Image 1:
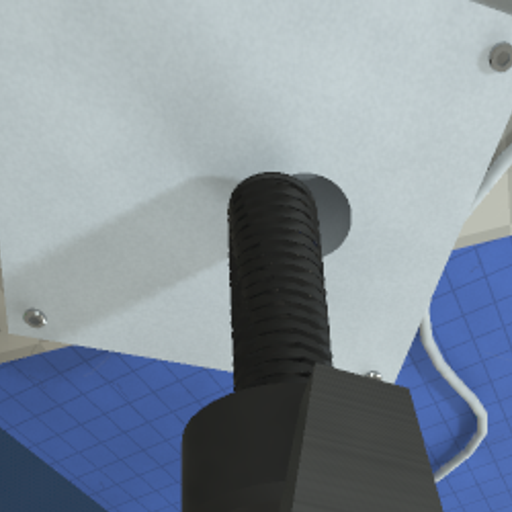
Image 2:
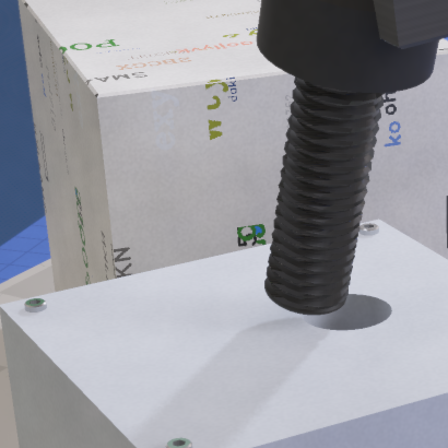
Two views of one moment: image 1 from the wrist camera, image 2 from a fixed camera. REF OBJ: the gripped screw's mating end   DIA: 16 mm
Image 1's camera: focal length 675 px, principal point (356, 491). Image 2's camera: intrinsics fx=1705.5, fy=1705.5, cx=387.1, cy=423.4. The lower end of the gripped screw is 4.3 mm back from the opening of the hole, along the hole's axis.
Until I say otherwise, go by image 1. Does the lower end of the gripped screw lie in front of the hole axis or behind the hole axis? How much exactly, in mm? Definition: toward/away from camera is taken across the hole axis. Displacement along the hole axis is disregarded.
4 mm in front
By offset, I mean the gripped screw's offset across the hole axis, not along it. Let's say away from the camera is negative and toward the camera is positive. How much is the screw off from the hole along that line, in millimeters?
+4 mm
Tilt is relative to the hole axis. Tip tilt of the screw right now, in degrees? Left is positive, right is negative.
+2°
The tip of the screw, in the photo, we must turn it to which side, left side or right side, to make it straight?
right
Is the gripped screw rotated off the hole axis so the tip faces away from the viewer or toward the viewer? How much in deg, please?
14° toward
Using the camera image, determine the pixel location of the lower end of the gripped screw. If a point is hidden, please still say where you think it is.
(272, 207)
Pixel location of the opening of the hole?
(306, 218)
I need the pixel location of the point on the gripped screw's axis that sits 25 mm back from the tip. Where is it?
(280, 317)
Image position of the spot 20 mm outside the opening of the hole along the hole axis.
(309, 278)
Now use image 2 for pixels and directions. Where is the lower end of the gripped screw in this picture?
(305, 293)
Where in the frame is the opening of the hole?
(346, 311)
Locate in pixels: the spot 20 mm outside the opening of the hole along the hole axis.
(342, 210)
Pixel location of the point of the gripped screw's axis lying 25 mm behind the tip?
(325, 174)
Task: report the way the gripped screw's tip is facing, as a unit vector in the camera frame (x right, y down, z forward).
[-0.17, 0.80, 0.58]
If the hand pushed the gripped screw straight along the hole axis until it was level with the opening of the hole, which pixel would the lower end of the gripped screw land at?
(306, 315)
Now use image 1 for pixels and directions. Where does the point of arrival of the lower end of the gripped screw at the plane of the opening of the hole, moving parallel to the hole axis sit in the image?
(272, 195)
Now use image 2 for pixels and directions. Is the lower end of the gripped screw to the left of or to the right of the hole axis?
Left
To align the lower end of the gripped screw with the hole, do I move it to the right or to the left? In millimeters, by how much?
7 mm right
